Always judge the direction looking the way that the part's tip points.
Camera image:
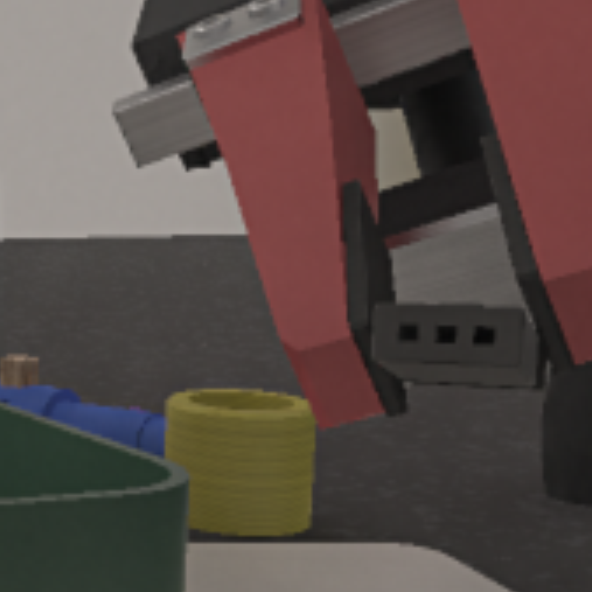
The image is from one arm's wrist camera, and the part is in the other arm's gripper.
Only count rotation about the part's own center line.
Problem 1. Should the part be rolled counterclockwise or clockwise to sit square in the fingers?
clockwise
